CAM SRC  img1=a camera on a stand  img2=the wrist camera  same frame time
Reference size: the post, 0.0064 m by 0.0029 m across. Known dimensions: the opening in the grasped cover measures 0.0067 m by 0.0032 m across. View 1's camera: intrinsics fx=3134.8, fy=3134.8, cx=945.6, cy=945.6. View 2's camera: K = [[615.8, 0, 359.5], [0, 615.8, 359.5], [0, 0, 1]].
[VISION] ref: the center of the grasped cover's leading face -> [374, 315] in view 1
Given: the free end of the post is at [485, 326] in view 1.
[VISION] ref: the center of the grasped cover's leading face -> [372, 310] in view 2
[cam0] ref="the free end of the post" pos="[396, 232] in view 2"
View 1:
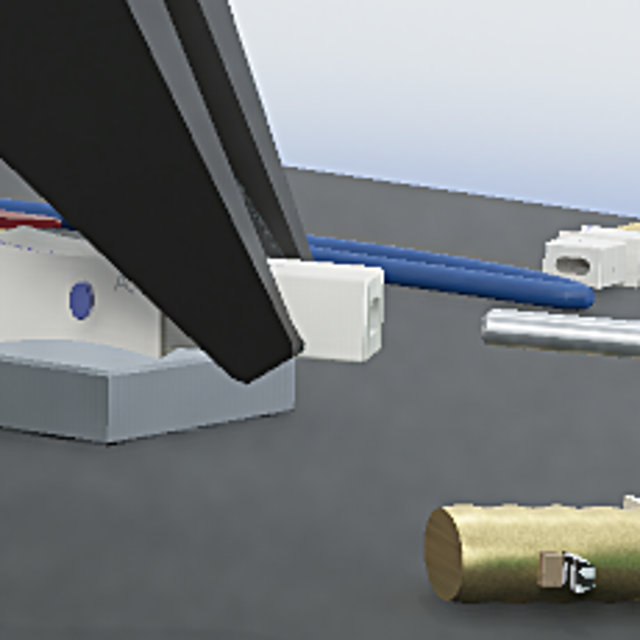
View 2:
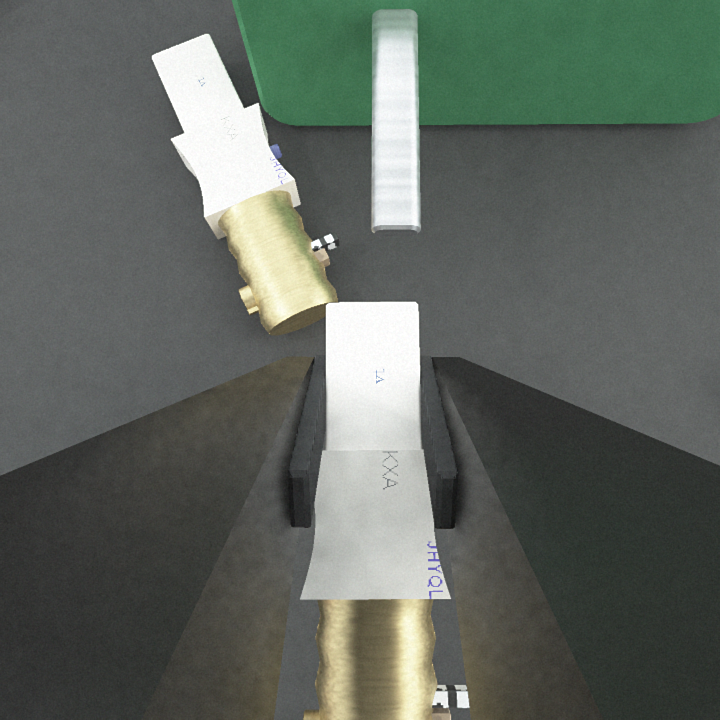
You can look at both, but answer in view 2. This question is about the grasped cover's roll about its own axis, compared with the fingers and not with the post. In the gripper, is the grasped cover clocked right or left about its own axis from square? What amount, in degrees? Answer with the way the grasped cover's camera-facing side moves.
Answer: 0.0 degrees
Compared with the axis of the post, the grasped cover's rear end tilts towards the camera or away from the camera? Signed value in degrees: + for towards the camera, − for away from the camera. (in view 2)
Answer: -0.1
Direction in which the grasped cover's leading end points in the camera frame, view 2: [-0.01, -0.98, 0.21]
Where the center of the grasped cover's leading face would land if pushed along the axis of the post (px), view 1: [489, 325]
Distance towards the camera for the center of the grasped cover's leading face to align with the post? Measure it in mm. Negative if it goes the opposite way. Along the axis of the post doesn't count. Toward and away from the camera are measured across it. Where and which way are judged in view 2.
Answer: +0.2
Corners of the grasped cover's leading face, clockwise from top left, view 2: [325, 302], [418, 301], [414, 318], [330, 319]
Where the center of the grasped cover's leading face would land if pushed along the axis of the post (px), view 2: [372, 233]
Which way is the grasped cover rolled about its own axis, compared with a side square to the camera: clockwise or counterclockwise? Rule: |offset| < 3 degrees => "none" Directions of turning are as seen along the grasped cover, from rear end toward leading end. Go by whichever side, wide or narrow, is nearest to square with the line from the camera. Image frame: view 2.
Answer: none
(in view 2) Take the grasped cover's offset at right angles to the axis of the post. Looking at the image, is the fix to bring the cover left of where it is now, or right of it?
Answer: The fix is to bring it right.
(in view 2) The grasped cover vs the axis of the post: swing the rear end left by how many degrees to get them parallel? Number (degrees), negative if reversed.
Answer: +0.7
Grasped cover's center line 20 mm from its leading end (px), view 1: [154, 296]
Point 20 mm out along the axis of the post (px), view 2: [397, 385]
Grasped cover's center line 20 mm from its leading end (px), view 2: [373, 471]
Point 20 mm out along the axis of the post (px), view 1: [263, 306]
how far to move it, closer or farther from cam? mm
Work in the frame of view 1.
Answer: closer, 3.1 mm
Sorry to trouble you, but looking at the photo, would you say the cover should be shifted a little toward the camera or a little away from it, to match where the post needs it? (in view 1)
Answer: toward
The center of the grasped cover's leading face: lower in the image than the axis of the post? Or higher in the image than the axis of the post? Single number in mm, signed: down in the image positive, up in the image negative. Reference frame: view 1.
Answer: -0.1
